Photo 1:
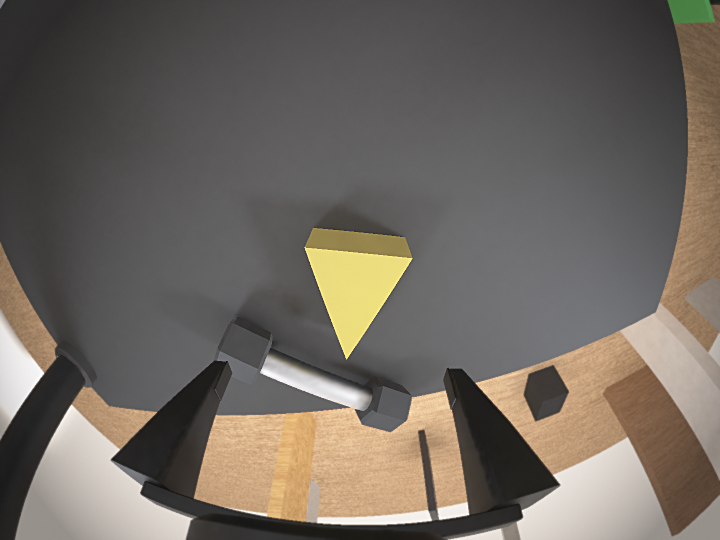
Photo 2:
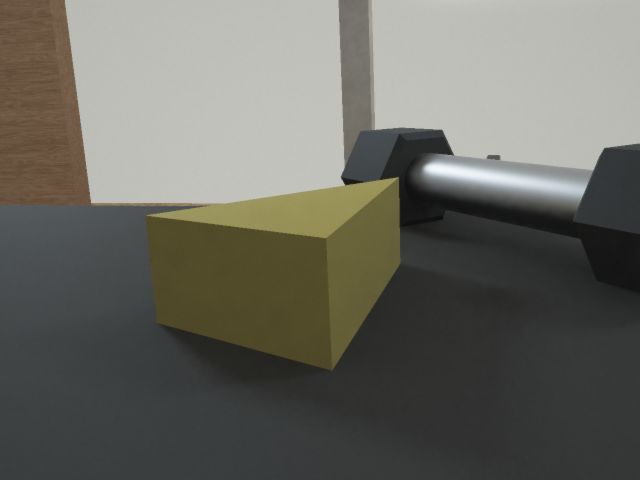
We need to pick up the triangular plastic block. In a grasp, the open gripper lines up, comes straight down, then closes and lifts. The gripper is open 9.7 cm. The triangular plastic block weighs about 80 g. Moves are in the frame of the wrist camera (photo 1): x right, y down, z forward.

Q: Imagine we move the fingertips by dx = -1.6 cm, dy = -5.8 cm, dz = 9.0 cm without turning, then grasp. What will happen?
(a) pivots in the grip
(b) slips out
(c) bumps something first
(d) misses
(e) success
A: c

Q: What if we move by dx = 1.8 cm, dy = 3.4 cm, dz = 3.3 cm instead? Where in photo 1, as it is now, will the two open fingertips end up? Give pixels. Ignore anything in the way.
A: [287, 404] and [453, 404]

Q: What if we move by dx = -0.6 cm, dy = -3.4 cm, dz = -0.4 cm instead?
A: [209, 294] and [436, 300]

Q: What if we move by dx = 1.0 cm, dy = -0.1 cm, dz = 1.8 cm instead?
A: [261, 355] and [453, 358]

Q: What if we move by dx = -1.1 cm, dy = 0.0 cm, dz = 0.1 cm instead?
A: [210, 363] and [419, 374]
